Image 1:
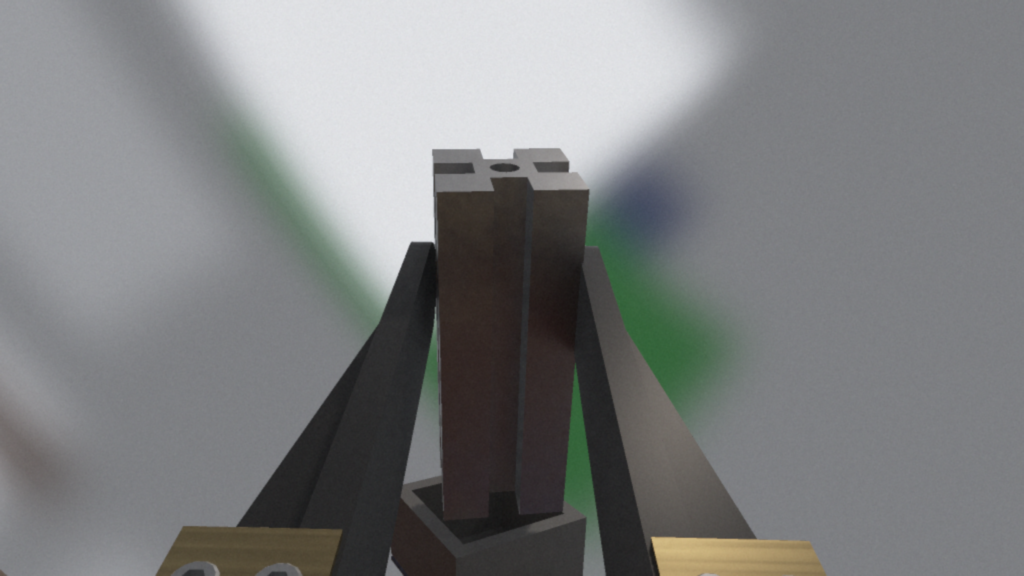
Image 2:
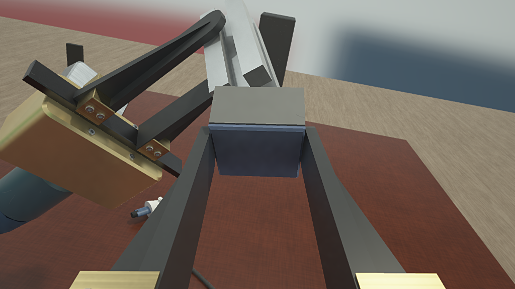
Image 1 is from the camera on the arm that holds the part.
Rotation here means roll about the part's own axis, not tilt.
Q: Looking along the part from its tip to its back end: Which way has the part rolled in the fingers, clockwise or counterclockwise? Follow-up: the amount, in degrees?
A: Clockwise, 7.7°

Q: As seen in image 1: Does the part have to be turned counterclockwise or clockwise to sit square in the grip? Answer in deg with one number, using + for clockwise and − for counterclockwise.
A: 7.7

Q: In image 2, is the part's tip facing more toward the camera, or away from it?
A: Toward
